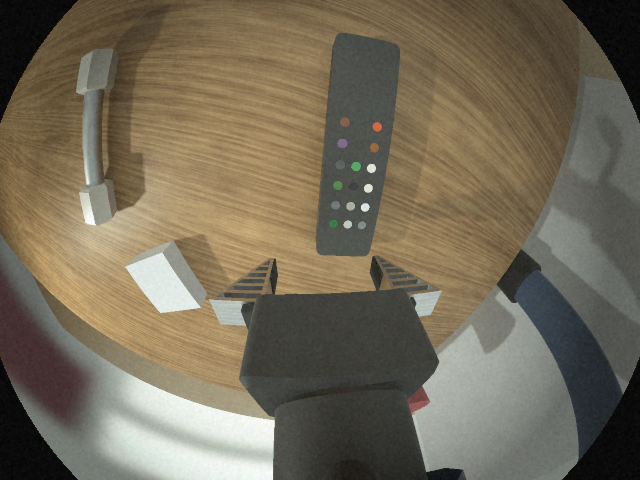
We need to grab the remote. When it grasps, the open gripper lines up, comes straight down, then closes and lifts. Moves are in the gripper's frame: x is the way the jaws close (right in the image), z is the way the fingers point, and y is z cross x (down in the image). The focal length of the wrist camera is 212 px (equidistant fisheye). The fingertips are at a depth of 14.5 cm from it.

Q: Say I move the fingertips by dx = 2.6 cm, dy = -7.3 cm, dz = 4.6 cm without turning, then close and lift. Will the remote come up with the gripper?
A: Yes

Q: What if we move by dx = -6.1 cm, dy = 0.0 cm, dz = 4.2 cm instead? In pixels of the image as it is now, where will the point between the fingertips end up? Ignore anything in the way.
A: (251, 238)

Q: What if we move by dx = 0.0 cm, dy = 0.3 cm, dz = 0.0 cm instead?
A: (324, 269)

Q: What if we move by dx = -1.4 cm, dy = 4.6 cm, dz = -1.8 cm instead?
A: (306, 327)

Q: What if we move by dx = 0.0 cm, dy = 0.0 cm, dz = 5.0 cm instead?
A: (320, 232)

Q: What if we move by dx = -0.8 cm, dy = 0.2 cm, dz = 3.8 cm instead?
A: (311, 241)

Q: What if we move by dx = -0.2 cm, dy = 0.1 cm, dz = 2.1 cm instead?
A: (320, 250)

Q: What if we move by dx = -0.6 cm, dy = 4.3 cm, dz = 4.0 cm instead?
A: (314, 277)

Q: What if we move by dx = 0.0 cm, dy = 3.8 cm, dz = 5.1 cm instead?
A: (320, 265)
